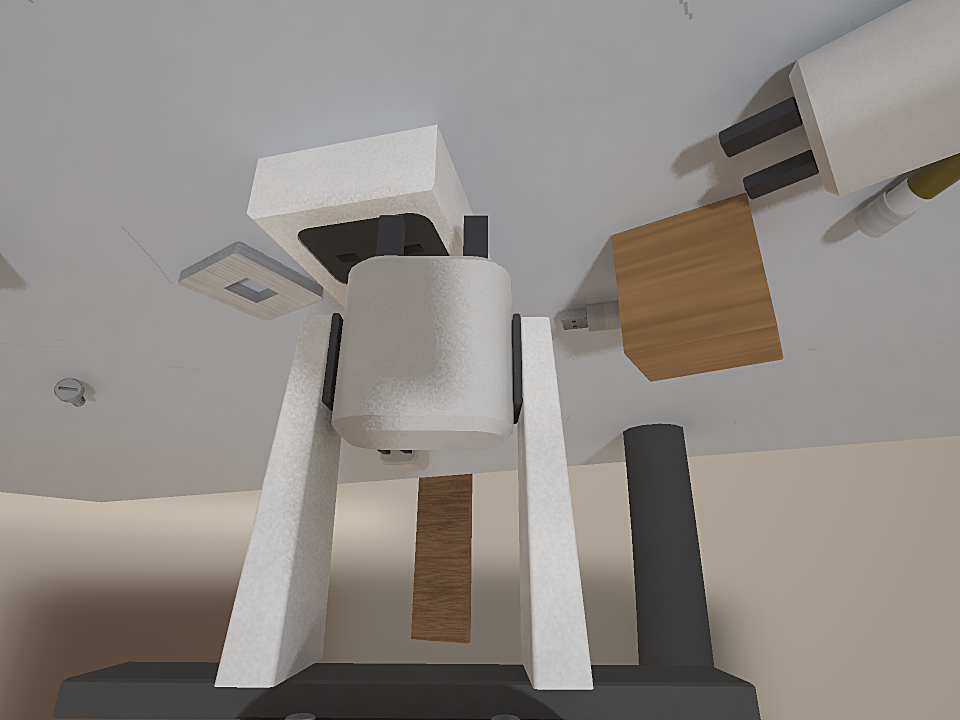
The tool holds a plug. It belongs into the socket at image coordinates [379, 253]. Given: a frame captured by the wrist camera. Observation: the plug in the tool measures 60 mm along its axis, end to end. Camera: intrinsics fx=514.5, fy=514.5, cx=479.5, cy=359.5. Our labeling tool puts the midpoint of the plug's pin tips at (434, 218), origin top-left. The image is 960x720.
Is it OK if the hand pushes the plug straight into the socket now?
No. Turn the plug 13° counterclockwise, as seen from its back end. Move the plug 15.0 mm left and 32.0 mm farther from the camera. Then slide it straight in.

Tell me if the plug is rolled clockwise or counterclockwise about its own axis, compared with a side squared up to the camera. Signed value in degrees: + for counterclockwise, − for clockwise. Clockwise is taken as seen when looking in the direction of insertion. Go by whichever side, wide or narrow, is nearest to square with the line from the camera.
6
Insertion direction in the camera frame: [0.01, -0.93, 0.37]
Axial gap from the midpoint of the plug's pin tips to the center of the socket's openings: 8.2 mm
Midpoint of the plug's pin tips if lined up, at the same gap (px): (377, 275)
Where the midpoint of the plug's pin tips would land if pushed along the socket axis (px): (435, 193)
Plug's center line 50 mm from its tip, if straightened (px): (426, 399)
